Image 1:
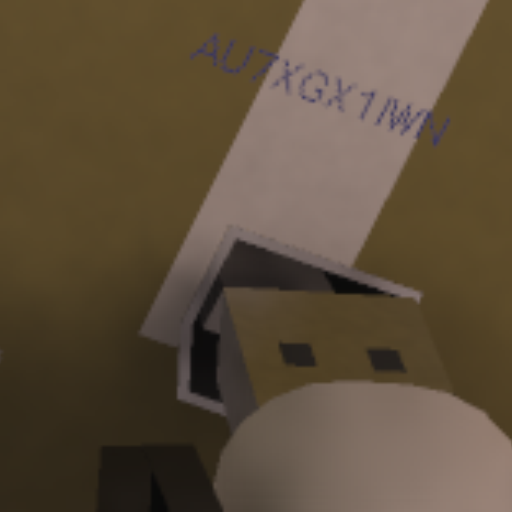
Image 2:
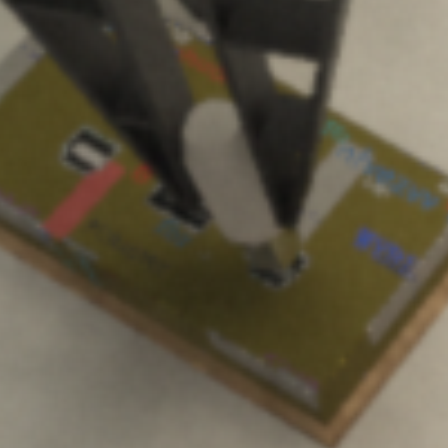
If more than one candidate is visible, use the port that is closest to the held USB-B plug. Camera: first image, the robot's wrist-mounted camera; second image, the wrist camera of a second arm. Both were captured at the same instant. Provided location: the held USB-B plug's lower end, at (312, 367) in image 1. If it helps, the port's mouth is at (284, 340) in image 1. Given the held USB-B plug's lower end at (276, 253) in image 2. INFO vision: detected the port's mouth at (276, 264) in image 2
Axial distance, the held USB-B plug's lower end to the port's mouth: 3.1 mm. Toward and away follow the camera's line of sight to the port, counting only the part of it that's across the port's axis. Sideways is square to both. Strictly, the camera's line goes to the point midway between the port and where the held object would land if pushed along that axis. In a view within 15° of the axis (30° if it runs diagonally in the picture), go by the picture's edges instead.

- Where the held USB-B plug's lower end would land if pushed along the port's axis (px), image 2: (279, 261)
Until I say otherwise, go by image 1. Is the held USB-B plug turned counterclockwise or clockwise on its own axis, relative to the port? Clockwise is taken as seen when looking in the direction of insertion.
Counterclockwise
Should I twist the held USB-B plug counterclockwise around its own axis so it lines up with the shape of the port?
No
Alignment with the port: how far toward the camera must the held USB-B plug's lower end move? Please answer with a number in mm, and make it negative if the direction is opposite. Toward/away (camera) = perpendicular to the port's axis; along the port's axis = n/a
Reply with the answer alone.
-0.4
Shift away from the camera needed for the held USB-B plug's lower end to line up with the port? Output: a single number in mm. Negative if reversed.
+0.4
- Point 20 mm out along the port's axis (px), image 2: (255, 205)
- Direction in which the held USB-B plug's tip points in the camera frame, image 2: [0.10, 0.49, 0.87]
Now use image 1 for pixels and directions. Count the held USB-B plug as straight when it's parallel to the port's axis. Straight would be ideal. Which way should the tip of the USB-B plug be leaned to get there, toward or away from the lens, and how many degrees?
Toward the lens, 6°
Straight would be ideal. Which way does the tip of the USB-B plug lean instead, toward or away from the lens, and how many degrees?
Away from the lens, 6°
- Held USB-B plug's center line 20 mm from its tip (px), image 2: (243, 186)
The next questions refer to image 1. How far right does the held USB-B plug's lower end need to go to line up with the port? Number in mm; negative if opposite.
-0.5
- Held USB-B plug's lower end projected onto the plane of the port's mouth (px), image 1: (291, 328)
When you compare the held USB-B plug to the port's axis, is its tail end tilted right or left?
Left
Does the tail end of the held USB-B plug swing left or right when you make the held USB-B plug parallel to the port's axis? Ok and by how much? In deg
Right, 5°
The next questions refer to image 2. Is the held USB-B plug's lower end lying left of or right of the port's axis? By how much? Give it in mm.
Right, 0.6 mm
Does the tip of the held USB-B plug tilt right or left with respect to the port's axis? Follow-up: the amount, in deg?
Right, 4°
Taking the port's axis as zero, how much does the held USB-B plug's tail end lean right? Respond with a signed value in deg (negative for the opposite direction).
-4
